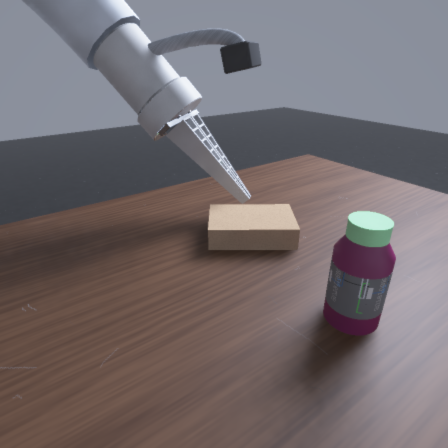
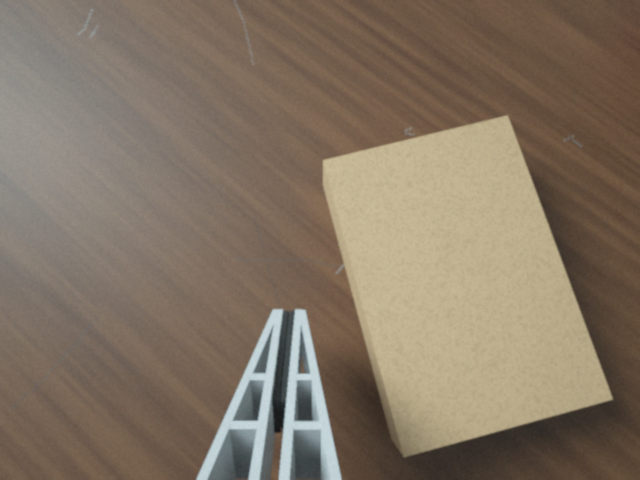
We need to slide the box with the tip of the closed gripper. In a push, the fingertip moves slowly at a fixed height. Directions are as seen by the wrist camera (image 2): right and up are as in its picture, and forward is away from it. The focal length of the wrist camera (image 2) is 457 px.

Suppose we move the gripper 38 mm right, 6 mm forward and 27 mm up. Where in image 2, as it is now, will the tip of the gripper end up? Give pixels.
(409, 235)

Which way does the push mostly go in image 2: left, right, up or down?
right

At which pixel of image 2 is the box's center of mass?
(449, 278)

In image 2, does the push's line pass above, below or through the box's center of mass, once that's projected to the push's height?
Above it

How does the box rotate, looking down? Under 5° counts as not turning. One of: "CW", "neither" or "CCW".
CW

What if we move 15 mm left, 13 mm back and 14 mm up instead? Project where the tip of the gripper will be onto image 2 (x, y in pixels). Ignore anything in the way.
(232, 284)

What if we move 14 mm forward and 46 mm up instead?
(292, 182)
